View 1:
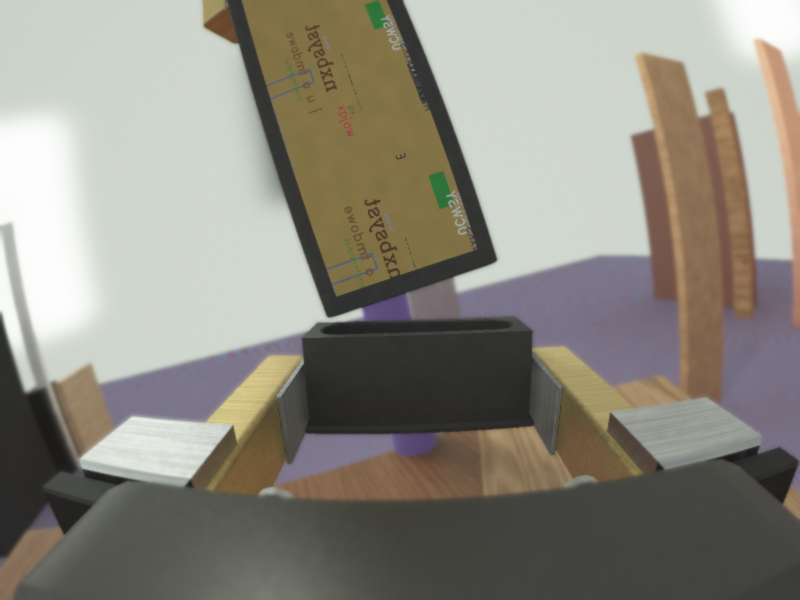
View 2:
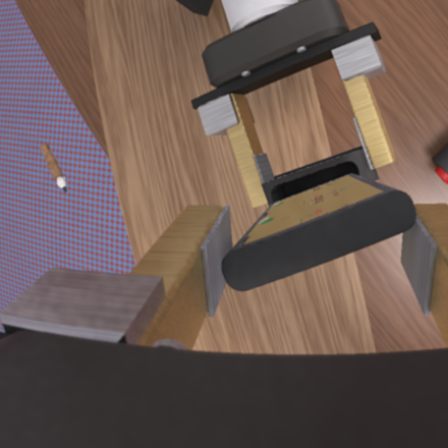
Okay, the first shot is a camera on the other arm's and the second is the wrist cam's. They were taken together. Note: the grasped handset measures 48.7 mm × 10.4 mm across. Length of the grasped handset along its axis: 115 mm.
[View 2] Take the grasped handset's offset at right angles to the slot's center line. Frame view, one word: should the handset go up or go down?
up
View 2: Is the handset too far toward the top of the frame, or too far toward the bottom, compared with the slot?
Too far toward the bottom
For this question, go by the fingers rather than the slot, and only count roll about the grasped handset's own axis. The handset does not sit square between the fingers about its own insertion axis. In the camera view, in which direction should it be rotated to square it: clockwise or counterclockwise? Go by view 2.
Clockwise
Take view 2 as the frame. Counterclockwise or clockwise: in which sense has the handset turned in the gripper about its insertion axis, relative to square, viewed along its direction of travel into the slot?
Counterclockwise
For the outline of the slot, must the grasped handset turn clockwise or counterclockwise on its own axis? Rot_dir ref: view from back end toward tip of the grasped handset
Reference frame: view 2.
Clockwise
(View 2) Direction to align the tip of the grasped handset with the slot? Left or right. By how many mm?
3.0 mm left
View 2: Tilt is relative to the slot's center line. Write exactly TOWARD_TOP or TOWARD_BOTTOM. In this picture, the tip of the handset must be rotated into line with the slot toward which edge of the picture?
TOWARD_TOP
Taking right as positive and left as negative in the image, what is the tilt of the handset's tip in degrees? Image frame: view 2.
-16°
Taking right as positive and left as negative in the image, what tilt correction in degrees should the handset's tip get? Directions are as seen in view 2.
16°
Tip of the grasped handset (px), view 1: (412, 288)
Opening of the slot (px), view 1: (416, 326)
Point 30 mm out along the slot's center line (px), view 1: (413, 208)
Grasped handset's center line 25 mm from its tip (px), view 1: (382, 199)
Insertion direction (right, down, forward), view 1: [0.04, 0.99, 0.16]
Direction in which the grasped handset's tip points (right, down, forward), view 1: [0.32, 0.94, 0.15]
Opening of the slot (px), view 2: (313, 184)
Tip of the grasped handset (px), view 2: (314, 198)
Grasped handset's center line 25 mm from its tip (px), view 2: (315, 203)
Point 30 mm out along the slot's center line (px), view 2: (296, 194)
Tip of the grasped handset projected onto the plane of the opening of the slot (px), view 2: (319, 195)
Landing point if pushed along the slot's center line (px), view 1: (413, 321)
